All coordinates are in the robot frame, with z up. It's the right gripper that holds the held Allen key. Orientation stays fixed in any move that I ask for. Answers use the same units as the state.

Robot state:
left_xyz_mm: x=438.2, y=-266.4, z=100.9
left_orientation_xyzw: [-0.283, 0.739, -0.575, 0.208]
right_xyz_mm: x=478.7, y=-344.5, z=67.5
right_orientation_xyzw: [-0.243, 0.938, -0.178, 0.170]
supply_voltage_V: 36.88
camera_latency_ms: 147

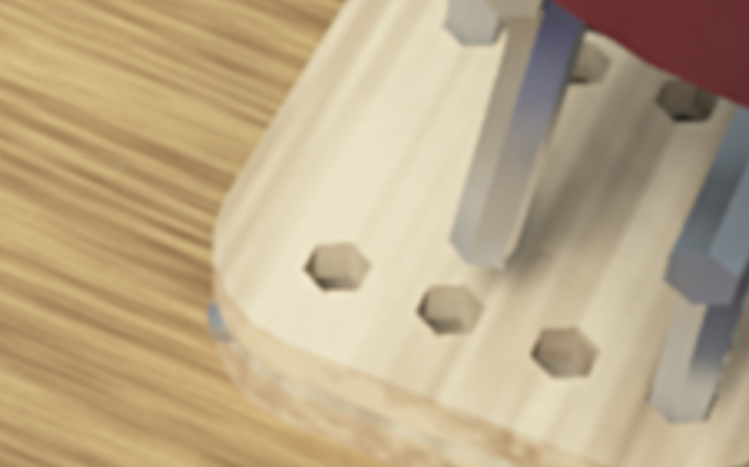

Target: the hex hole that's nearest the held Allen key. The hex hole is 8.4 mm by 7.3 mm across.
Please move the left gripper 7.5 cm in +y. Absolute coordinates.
x=438.2, y=-191.4, z=100.9
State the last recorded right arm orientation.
[-0.243, 0.938, -0.178, 0.170]
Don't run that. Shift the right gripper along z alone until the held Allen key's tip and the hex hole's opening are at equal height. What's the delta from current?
x=0.0, y=0.0, z=-10.8
